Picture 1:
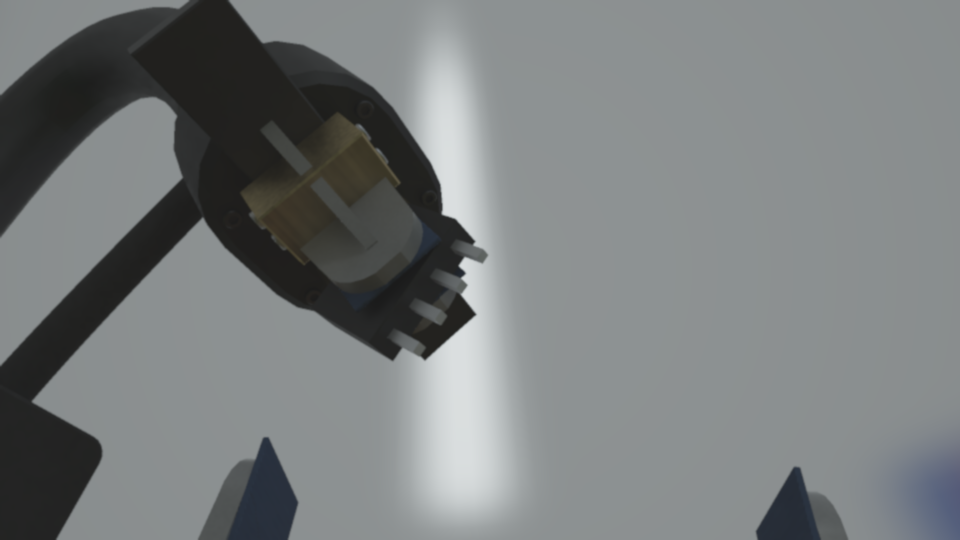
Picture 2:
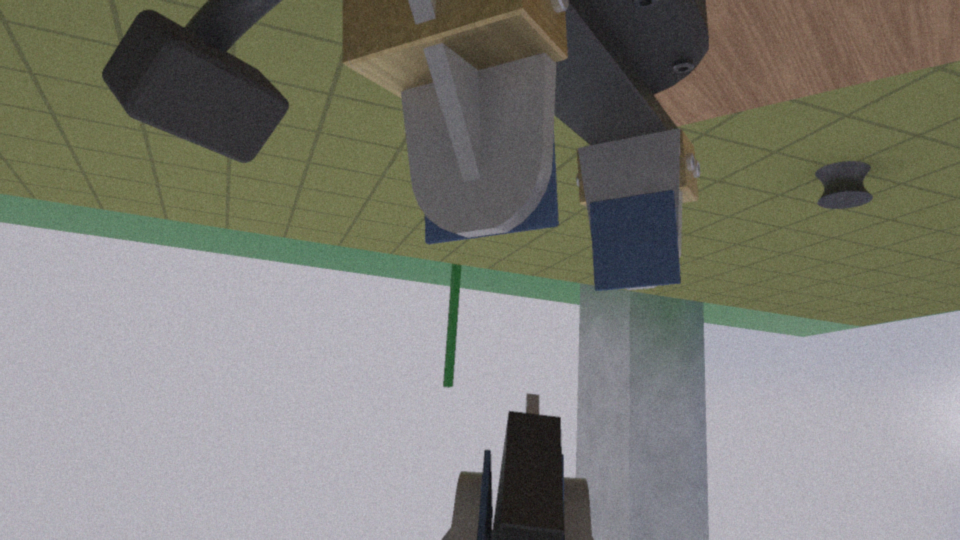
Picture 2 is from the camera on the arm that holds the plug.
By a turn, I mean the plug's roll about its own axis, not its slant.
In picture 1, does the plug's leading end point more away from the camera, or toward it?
toward
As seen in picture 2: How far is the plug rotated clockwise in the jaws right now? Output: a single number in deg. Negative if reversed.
5
